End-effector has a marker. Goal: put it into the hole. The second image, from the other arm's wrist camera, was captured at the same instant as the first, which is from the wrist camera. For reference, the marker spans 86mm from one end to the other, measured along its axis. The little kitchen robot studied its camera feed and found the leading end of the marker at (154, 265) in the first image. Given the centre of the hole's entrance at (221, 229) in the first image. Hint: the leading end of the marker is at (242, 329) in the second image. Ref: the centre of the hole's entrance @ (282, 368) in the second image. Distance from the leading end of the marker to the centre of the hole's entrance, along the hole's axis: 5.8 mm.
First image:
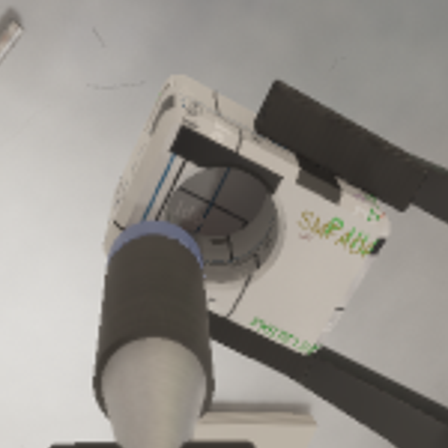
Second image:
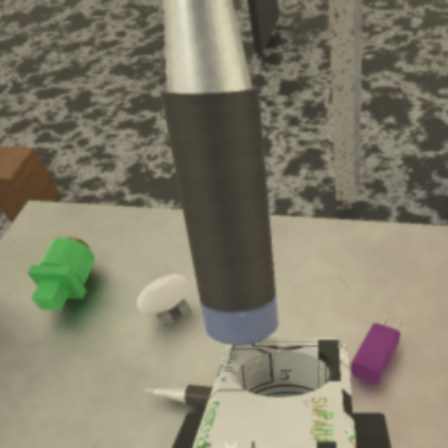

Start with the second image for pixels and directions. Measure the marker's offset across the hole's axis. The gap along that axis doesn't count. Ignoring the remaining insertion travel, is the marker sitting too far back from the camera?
Yes.

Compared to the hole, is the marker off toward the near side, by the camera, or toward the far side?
Toward the far side, 10 mm.
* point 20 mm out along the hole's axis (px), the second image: (278, 284)
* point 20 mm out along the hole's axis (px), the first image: (225, 265)

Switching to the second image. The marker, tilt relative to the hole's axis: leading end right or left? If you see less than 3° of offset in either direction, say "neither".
neither
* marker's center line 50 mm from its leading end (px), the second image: (207, 69)

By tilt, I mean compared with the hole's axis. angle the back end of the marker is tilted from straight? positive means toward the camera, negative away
+2°

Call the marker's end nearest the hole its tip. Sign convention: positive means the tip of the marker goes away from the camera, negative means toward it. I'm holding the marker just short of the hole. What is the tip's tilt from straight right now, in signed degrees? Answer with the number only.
2
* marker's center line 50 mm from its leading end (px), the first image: (153, 395)
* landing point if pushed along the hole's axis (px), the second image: (245, 351)
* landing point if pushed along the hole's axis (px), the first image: (155, 255)
